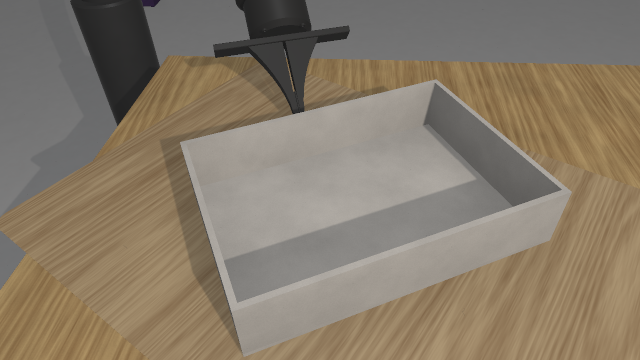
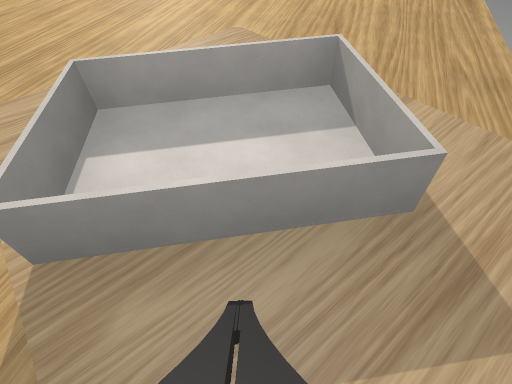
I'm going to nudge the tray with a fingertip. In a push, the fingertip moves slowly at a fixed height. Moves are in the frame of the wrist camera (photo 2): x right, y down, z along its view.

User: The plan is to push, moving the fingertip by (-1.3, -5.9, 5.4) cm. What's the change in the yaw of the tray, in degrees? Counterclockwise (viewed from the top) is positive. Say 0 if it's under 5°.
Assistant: 0
